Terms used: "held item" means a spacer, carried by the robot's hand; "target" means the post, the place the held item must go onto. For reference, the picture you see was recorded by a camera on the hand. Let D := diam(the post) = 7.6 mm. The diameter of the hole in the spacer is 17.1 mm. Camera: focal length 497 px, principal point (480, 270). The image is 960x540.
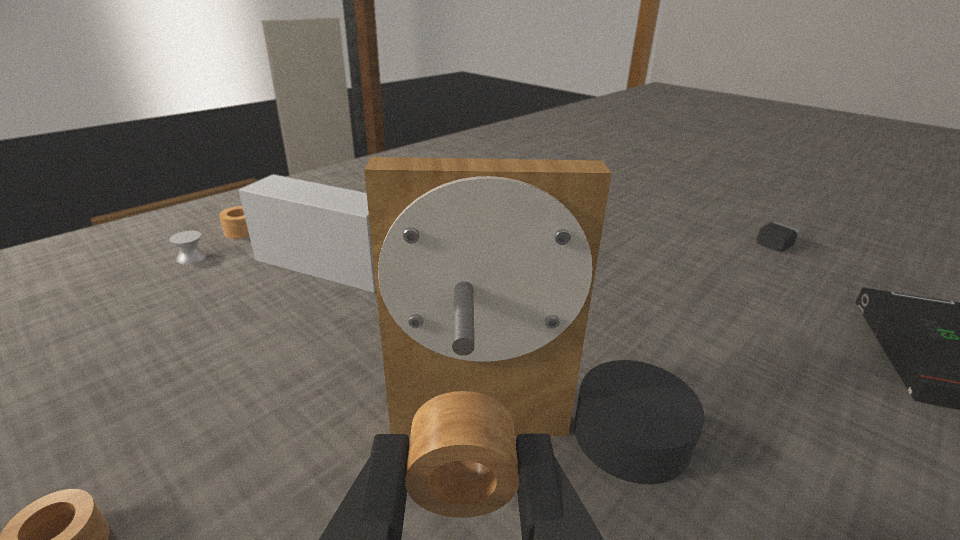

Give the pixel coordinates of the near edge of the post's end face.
(463, 338)

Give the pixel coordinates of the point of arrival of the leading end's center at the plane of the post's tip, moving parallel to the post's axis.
(463, 348)

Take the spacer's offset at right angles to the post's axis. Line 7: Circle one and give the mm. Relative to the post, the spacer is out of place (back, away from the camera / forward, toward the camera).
Back, away from the camera, 0.8 mm

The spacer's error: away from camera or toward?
Away from the camera.

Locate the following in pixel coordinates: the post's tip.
(463, 346)

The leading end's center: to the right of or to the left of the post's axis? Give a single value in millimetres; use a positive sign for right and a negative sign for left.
0.0

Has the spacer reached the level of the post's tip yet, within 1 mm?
no

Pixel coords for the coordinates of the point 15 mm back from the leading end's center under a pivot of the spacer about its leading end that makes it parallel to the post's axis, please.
(462, 473)

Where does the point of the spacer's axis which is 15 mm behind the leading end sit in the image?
(462, 473)

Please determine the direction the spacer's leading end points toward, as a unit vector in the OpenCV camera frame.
[-0.02, -0.51, 0.86]

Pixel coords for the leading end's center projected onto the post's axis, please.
(462, 425)

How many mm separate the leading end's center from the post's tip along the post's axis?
34.0 mm

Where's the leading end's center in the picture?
(462, 427)

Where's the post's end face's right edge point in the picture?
(474, 346)

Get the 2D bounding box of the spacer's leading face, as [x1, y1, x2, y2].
[412, 390, 513, 460]
